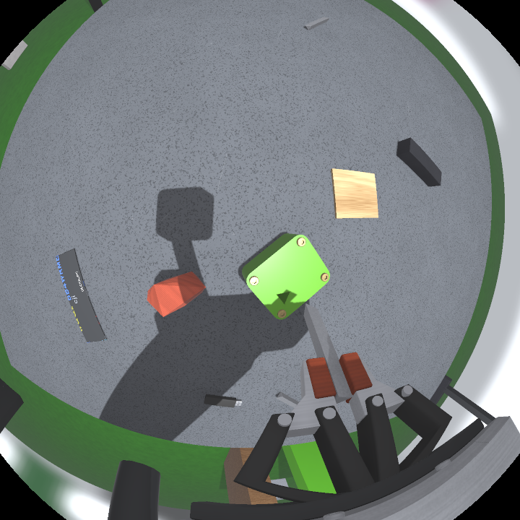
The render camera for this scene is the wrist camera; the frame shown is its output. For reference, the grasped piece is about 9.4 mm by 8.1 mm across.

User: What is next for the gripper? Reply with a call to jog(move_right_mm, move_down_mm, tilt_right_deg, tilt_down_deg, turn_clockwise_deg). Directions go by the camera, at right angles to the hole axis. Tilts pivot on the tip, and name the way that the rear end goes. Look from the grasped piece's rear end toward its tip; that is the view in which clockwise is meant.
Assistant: jog(-7.4, 0.7, 9, -14, -36)
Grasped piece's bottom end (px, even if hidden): (308, 308)
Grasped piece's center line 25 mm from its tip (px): (319, 338)
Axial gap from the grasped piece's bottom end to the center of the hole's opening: 25.9 mm
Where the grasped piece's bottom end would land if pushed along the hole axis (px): (293, 295)
